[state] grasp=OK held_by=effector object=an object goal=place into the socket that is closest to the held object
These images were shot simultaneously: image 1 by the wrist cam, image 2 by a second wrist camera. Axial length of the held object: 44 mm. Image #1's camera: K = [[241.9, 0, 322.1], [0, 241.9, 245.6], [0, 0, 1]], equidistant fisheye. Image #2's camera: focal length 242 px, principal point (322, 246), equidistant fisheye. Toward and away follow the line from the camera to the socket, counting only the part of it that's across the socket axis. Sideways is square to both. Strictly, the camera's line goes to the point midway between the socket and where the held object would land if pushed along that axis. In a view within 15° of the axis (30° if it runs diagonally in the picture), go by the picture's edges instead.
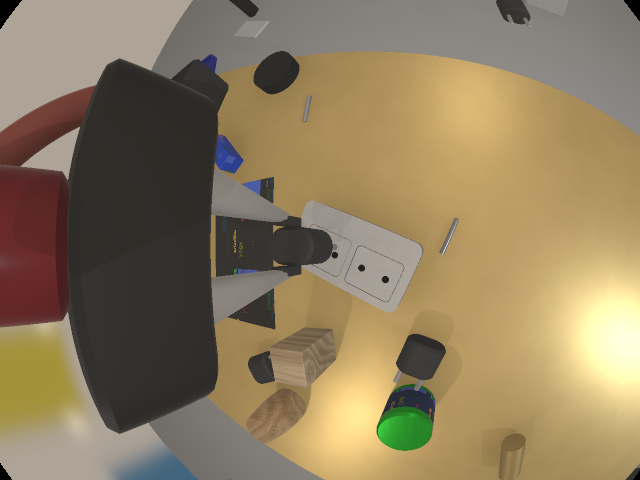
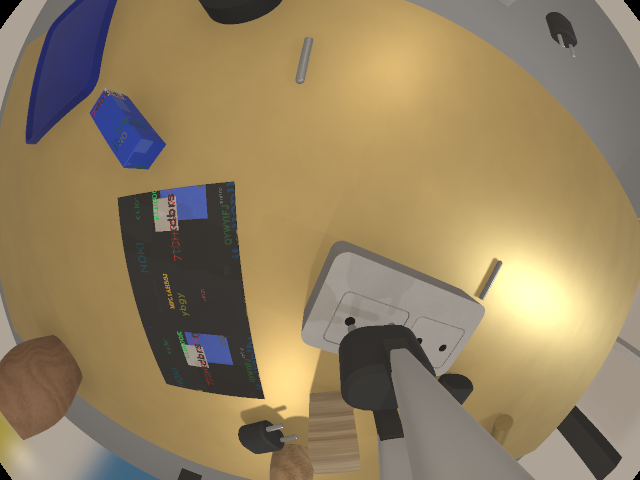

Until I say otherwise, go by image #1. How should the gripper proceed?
Swing the object's tail end 2.3° nearer to the camera, pivoting on its tip. Twist it 23.3° clockwise, as seen from its tail end. Shift the object 2.3 mm toward the bottom of the picture and 1.4 mm further from the camera. Then guide it straight in.
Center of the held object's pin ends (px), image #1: (323, 246)
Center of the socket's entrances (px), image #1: (324, 249)
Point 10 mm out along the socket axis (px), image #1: (318, 250)
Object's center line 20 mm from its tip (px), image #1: (309, 246)
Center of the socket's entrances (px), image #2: (367, 327)
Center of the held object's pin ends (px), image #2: (371, 327)
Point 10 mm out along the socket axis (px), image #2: (370, 338)
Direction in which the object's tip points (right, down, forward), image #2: [0.02, -0.20, 0.98]
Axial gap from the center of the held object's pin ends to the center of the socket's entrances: 4.0 mm
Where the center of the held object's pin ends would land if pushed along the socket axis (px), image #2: (370, 322)
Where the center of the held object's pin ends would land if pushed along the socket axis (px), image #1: (325, 246)
